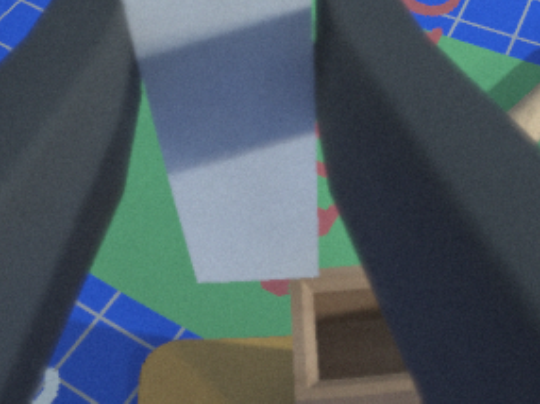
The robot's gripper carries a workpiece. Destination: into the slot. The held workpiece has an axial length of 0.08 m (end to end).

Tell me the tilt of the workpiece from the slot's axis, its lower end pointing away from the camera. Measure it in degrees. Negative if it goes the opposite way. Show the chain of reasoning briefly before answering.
Lower end at (257, 255)
50 mm back along its center line: (232, 76)
If it were straight, that would be at (233, 77)
The difference has a component of 0.7 px farther from the camera
At about 5.85 px/mm, that's 0.7 / 5.85 = 0.1 mm
Its tail end leans asin(0.1 / 50) = 0° that way
Answer: 0
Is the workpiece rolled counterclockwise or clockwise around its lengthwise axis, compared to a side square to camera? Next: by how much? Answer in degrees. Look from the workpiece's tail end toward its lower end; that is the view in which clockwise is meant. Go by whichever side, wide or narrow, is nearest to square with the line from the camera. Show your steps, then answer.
Across its lower end, its midline runs from (201, 258) to (314, 252)
Square to the camera, that would run from (201, 263) to (313, 247)
So it's rolled about 6° clockwise
Answer: Clockwise, 6°
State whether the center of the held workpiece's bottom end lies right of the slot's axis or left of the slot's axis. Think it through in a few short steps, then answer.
Lower end at (257, 255), slot at (395, 324)
Gap along the axis ≈ 7.4 mm
Pushed straight in, it lands at (260, 273)
Its miss has a component of 136.7 px left
Scale that way ≈ 5.64 px/mm
Offset = 136.7 / 5.64 = 24.2 mm
Answer: Left
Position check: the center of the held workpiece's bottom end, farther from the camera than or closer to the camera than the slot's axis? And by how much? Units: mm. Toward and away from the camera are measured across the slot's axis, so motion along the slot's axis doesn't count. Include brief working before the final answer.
Lower end at (257, 255), slot at (395, 324)
Gap along the axis ≈ 7.4 mm
Pushed straight in, it lands at (260, 273)
Its miss has a component of 52.1 px farther from the camera
Scale that way ≈ 4.88 px/mm
Offset = 52.1 / 4.88 = 10.7 mm
Answer: Farther, 10.7 mm
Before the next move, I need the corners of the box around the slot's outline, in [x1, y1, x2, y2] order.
[312, 271, 482, 377]
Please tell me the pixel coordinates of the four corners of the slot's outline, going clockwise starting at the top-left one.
(312, 288), (466, 271), (482, 358), (318, 377)
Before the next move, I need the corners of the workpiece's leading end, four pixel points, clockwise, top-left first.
(201, 235), (312, 229), (315, 275), (200, 281)
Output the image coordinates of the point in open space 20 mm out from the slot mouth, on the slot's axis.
(405, 276)
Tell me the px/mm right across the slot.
5.7
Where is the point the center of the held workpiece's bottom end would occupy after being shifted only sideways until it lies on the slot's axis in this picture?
(399, 308)
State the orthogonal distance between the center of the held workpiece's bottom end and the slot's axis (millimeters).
26.5 mm
